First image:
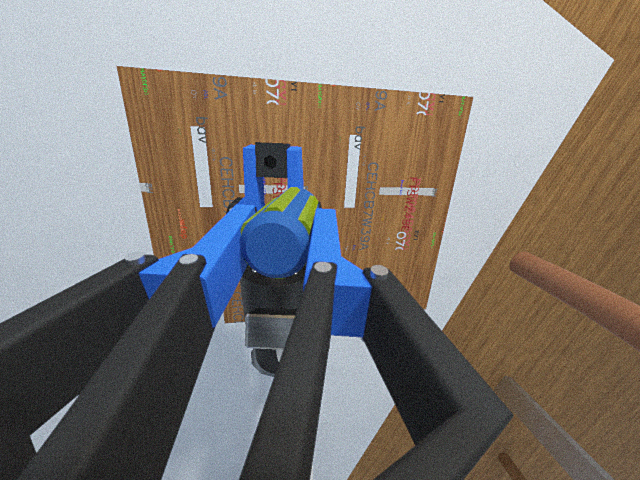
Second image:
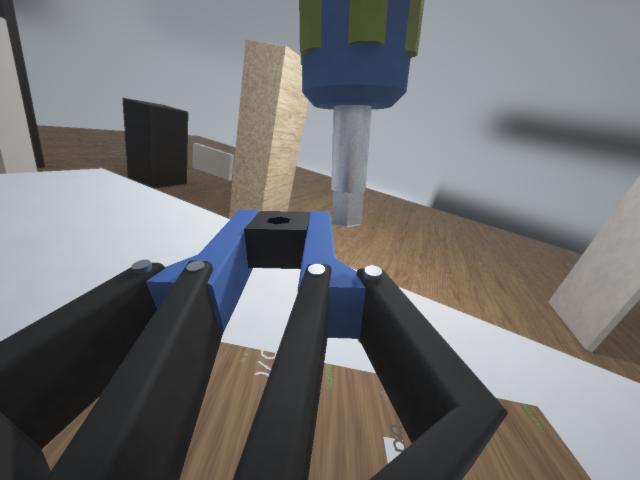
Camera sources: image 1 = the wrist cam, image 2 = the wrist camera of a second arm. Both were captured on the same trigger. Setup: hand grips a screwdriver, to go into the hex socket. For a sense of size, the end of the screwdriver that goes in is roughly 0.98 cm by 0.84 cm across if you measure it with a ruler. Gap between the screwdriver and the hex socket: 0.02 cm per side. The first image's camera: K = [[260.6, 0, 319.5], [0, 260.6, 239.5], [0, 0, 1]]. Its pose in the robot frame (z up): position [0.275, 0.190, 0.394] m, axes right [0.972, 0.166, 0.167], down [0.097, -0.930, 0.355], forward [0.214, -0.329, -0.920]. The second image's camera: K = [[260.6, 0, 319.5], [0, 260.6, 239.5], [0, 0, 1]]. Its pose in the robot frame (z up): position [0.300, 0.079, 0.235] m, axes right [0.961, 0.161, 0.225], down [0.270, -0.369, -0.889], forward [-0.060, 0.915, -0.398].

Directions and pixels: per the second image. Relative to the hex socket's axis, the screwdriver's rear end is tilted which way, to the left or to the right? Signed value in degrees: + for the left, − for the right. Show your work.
Tip at [346, 222]
30 mm back along its center line: [352, 111]
If it were straight, that would be at [352, 111]
The difference has a component of 0.0 px to the right
At about 3.87 px/mm, that's 0.0 / 3.87 = 0.0 mm
Its rear end leans asin(0.0 / 30) = 0° that way
=> 0
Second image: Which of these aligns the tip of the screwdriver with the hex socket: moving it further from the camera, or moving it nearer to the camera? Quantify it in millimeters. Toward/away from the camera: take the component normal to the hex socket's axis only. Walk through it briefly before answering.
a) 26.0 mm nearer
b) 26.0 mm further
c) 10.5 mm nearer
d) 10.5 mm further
The second image: tip at [346, 222], hex socket at [278, 220]
The first image: tip at [303, 199], hex socket at [270, 162]
Let g be the gap along the axis, d the offset away from the second image's camera, and s the offset to the right in the second image
s ≈ 23.2 mm
In the second image it looks -1.4 mm out along the axis: 0.95 g + 0.3 d - 0.04 s = -1.4
In the first image it looks 29.0 mm across the axis (down is positive): -0.99 d + 0.14 s = 29.0
Solving: g = 7.7 mm, d = -26.0 mm
=> b
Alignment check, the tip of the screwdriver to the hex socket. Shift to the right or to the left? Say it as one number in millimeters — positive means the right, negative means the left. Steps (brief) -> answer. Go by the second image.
Tip at [346, 222], hex socket at [278, 220]
Gap along the axis ≈ 7.6 mm
Pushed straight in, it lands at [345, 245]
Its miss has a component of 65.6 px to the right
Scale that way ≈ 2.82 px/mm
Offset = 65.6 / 2.82 = 23.3 mm
=> -23.3
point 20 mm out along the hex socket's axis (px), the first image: [263, 163]
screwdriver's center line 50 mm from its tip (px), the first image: [293, 215]
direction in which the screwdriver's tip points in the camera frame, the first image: [0.05, -0.33, 0.94]
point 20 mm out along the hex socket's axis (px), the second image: [275, 168]
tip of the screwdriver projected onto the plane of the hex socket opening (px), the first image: [304, 197]
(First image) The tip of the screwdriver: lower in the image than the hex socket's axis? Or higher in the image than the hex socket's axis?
lower
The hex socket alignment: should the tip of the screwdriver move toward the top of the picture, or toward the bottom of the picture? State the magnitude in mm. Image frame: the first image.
up, 25.0 mm
